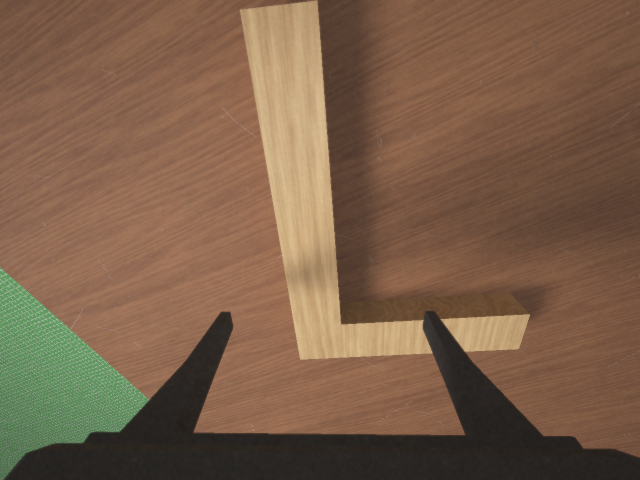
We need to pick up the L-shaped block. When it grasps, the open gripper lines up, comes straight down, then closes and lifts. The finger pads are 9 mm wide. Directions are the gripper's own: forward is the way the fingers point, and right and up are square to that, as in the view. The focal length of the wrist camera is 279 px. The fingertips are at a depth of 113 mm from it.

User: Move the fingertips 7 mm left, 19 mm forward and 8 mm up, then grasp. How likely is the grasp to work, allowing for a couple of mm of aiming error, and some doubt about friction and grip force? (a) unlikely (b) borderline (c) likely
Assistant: b

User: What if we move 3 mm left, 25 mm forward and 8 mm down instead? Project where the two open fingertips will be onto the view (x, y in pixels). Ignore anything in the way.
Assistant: [244, 295] and [400, 295]

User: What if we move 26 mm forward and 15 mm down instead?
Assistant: [251, 305] and [403, 305]

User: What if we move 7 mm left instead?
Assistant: [214, 318] and [405, 318]
